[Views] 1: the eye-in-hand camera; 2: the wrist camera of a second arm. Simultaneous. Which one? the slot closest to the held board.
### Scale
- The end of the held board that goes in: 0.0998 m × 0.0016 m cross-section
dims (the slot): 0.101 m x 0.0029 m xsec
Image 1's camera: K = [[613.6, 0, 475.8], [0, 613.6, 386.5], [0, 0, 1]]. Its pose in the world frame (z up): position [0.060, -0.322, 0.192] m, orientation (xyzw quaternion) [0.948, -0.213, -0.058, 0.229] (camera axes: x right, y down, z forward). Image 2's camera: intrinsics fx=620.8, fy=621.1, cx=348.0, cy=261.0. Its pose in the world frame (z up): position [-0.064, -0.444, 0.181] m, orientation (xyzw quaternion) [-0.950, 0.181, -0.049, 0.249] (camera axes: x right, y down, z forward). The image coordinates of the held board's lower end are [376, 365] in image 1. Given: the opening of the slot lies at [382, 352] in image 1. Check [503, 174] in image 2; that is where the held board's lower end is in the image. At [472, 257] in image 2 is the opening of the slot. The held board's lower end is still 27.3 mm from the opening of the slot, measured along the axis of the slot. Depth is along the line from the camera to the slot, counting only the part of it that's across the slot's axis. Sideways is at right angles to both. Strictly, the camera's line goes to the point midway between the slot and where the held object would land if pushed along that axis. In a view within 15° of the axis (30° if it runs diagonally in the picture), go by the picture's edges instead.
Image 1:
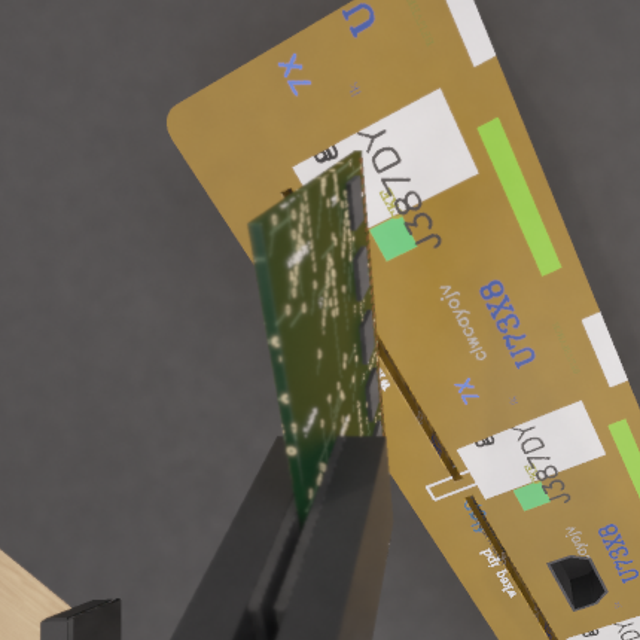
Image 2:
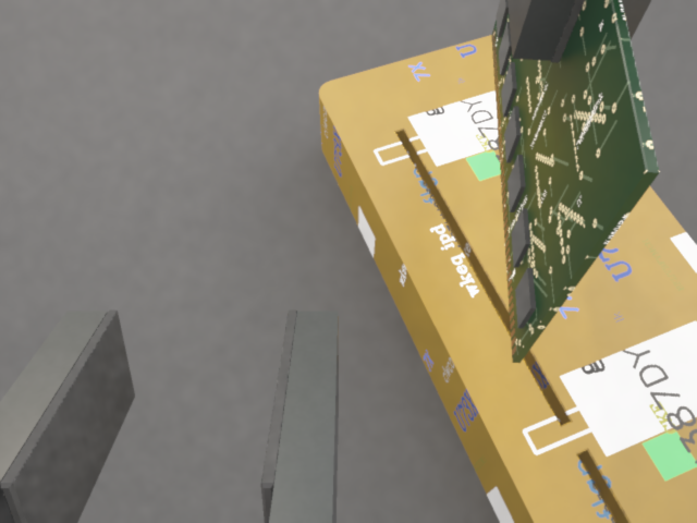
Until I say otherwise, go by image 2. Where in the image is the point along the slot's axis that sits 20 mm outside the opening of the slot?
[485, 218]
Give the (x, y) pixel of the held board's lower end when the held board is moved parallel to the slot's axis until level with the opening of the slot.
[482, 232]
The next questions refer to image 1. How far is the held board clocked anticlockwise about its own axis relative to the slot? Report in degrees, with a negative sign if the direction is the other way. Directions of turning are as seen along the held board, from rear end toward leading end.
-25
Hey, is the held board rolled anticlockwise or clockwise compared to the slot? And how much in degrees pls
Clockwise, 25°
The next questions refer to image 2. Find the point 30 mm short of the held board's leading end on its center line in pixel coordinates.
[536, 87]
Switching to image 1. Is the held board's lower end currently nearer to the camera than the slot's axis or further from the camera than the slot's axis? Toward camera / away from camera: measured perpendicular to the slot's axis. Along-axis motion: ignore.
Nearer
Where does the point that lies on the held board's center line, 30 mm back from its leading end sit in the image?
[354, 430]
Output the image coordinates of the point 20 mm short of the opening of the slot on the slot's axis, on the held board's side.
[370, 383]
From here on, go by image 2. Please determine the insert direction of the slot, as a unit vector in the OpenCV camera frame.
[0.00, 0.49, 0.87]
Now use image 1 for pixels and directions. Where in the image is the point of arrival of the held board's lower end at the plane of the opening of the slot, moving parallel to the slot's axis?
[391, 324]
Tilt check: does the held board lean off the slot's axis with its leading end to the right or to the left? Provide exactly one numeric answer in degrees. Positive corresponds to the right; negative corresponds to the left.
-1
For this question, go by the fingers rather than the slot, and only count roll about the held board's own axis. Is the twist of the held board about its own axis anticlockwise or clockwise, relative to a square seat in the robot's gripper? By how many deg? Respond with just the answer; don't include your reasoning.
0°
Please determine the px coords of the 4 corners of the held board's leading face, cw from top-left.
[355, 163], [363, 163], [392, 516], [386, 516]
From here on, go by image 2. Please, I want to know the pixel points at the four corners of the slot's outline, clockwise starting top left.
[397, 134], [405, 132], [568, 415], [558, 419]
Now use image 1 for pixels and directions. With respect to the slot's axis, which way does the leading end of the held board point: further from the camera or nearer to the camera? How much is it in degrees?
0°
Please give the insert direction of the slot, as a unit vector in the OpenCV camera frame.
[0.01, -0.46, 0.89]
